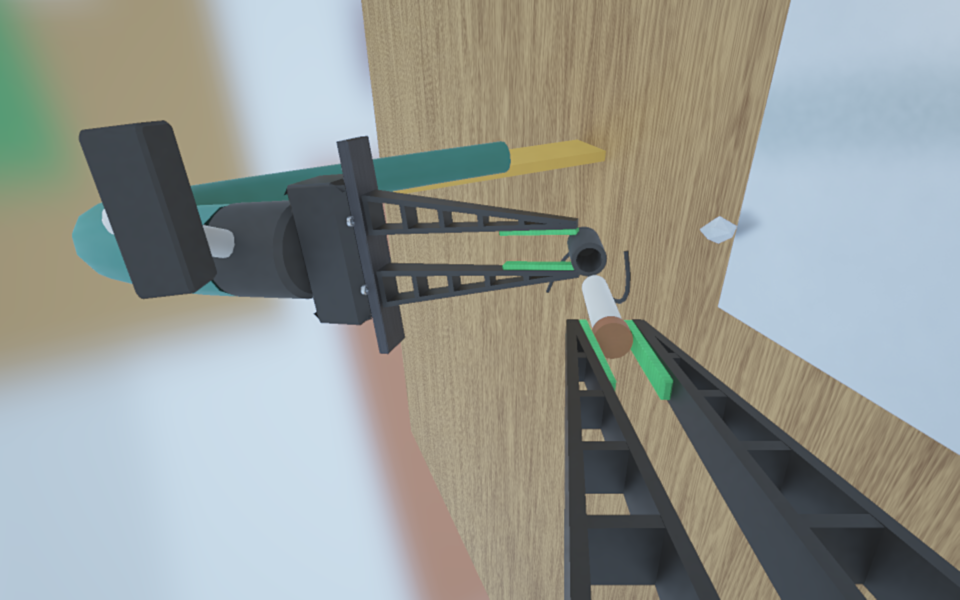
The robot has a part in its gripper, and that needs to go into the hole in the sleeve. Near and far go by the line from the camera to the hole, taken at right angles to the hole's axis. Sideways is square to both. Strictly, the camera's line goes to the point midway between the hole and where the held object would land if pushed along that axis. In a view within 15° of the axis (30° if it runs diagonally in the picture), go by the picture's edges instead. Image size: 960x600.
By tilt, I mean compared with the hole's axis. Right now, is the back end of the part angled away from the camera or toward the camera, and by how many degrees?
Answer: Toward the camera, 3 degrees

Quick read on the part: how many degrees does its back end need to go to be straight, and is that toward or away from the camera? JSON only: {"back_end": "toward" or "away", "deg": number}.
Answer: {"back_end": "away", "deg": 3}

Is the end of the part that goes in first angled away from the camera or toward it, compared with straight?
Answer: away

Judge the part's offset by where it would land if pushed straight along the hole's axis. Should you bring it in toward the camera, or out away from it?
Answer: In toward the camera

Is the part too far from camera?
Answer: Yes

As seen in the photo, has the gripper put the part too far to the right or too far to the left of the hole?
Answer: It has put it too far to the left.
